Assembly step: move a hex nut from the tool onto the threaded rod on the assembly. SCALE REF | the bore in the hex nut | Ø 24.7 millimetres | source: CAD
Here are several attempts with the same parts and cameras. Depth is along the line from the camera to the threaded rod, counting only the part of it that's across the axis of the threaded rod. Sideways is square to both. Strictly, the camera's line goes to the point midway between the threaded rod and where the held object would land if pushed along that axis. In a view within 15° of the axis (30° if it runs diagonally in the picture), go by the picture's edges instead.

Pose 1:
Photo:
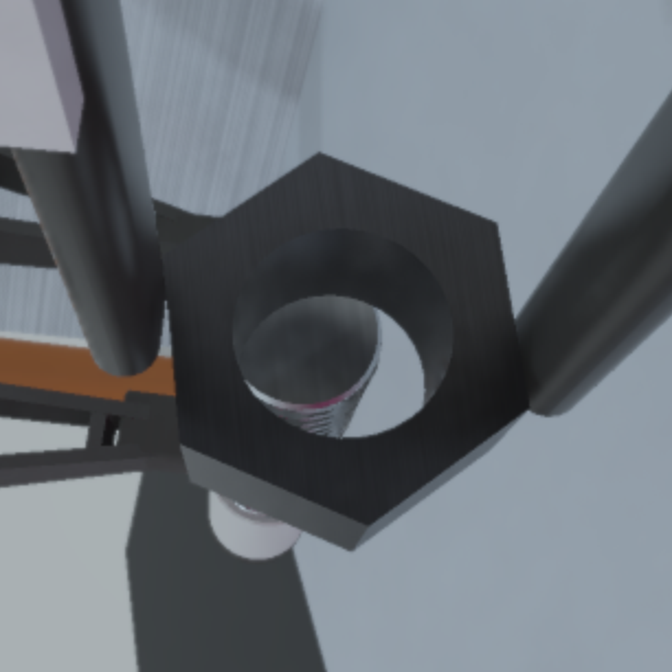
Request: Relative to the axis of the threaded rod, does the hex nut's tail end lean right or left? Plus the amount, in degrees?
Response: 2° left
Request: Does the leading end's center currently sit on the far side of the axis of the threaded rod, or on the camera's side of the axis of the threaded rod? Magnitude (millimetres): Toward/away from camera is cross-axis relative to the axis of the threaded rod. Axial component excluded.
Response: 9 mm to the camera's side
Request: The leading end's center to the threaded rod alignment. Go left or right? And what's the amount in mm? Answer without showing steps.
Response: 6 mm left
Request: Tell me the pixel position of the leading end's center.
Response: [329, 384]
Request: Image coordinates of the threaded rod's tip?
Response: [301, 330]

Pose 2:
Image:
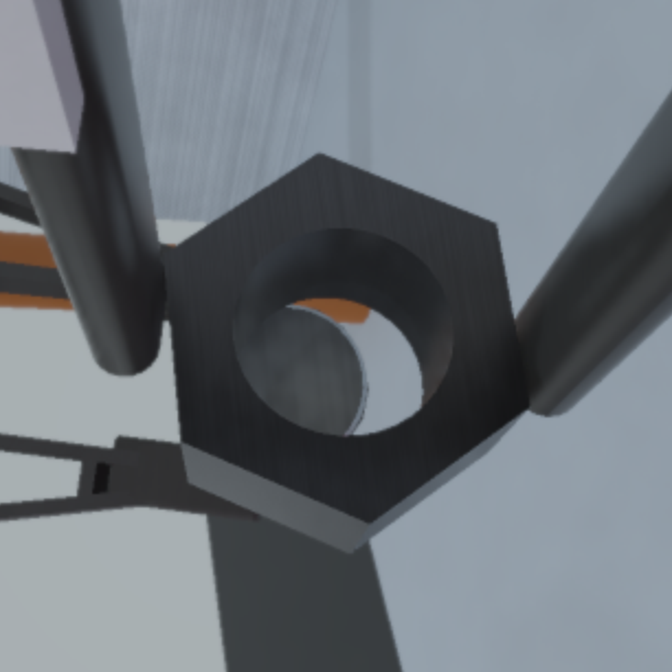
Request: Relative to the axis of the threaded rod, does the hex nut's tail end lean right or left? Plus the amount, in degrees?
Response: 2° right
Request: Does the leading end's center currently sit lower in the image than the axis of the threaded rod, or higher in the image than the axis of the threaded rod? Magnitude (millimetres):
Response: 2 mm lower
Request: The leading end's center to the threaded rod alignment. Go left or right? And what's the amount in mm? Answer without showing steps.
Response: 6 mm left
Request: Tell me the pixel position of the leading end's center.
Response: [327, 386]
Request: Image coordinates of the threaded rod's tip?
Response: [285, 384]

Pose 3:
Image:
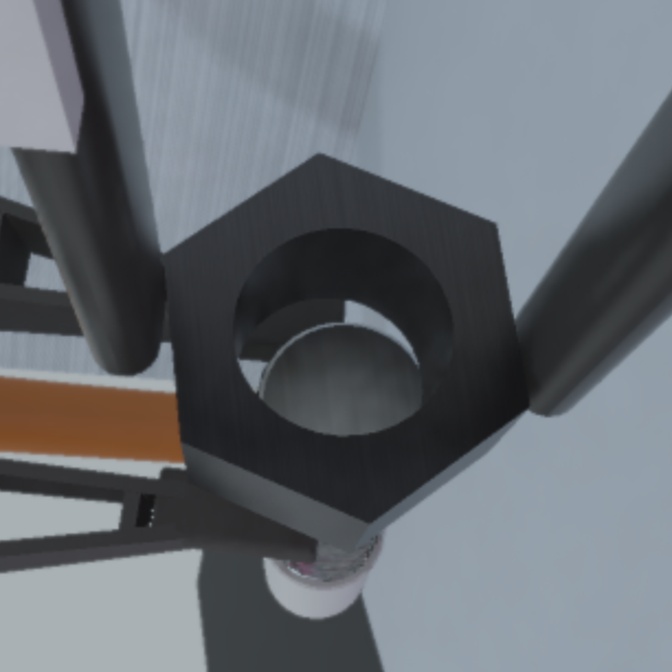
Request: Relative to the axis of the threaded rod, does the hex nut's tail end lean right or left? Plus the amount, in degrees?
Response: 3° right
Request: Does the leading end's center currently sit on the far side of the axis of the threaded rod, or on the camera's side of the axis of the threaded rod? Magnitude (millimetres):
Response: 1 mm to the far side
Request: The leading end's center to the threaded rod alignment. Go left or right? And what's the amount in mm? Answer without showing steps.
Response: 3 mm right
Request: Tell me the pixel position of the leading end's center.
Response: [327, 386]
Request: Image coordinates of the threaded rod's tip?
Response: [345, 401]

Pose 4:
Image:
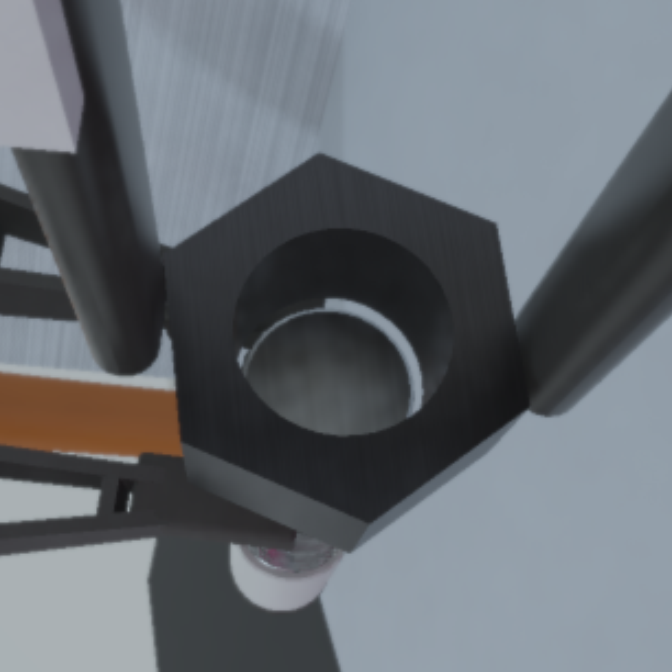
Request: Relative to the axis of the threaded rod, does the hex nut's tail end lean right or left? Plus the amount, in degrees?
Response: 0°
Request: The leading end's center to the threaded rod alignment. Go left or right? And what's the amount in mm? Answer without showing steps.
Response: 0 mm
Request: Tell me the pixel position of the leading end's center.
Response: [327, 386]
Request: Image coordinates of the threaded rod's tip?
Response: [327, 388]

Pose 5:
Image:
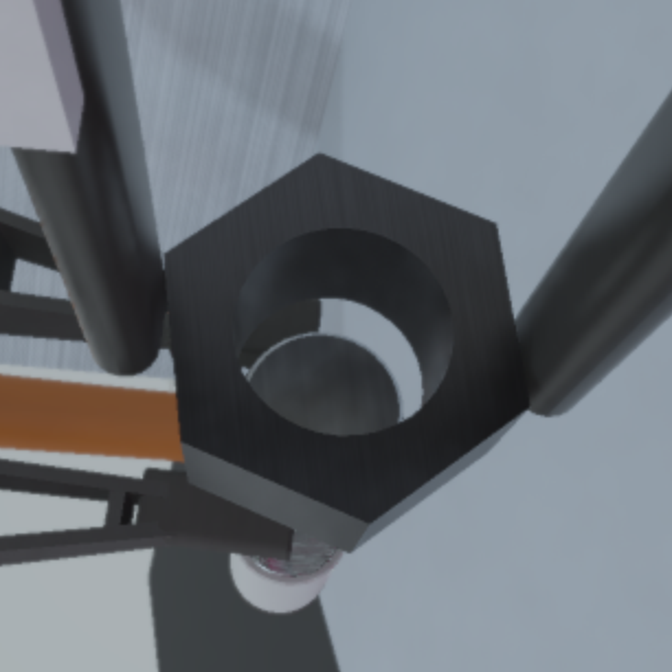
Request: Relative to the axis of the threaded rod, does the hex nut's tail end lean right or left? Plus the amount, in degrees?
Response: 0°
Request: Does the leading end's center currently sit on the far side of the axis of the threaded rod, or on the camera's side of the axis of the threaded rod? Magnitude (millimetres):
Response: 0 mm
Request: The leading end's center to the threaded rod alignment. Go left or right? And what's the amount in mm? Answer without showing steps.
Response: 0 mm
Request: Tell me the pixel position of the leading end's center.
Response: [327, 386]
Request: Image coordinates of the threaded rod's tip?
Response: [321, 408]

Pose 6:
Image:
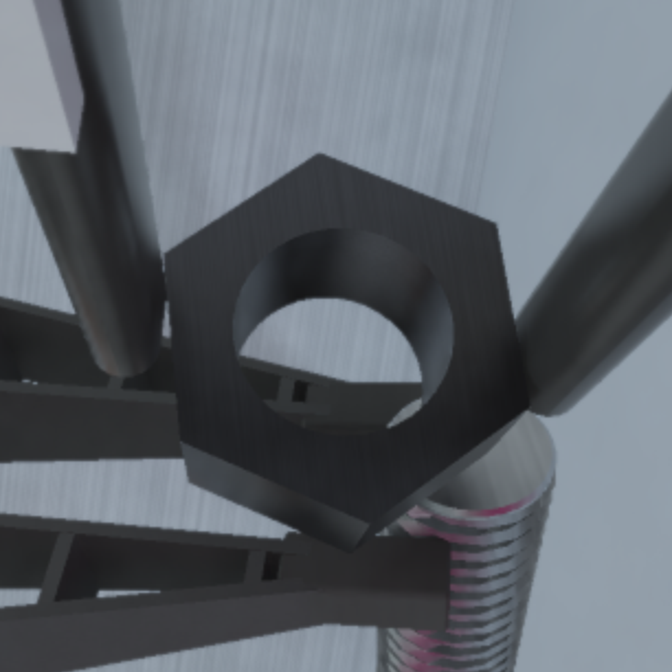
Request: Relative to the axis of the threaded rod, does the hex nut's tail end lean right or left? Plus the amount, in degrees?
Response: 8° right
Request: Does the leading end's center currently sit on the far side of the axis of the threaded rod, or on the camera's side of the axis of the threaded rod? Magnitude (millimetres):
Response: 0 mm
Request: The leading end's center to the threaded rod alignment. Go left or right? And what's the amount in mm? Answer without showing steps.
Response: 19 mm right
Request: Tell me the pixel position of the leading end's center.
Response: [327, 386]
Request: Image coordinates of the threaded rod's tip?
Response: [468, 446]

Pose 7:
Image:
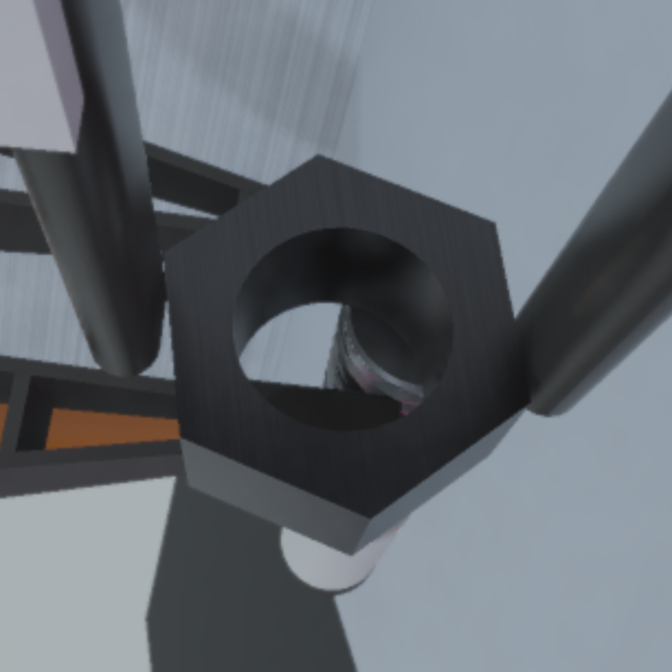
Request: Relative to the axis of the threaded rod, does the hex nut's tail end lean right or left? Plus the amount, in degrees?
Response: 0°
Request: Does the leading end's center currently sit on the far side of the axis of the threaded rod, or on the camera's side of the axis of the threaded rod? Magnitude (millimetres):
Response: 16 mm to the camera's side
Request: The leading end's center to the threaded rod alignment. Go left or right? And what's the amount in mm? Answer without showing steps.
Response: 9 mm right
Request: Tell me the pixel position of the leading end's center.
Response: [328, 389]
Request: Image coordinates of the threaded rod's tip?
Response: [430, 311]

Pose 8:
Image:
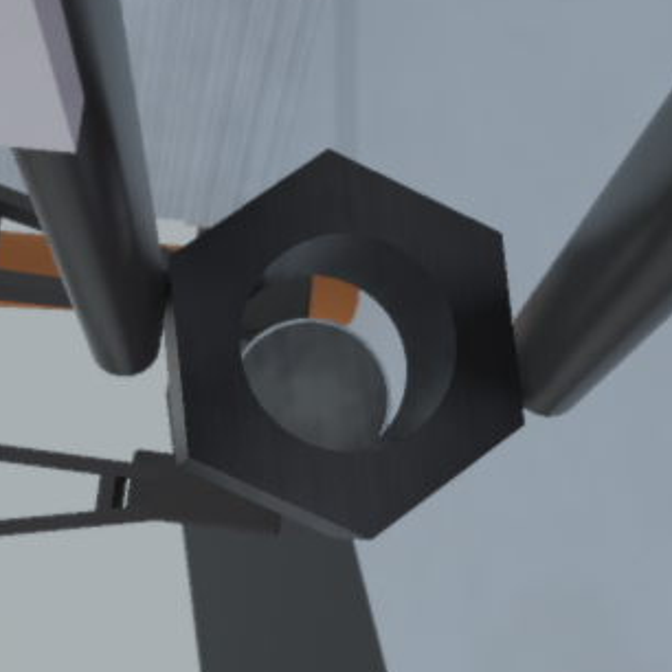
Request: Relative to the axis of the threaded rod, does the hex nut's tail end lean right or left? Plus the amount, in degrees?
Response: 8° right
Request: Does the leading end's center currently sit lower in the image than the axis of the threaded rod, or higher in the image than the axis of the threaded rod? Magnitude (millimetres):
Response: 3 mm higher
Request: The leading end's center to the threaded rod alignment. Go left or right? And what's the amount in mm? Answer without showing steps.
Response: 0 mm
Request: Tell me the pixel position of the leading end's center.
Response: [314, 368]
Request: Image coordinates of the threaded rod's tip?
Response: [309, 399]
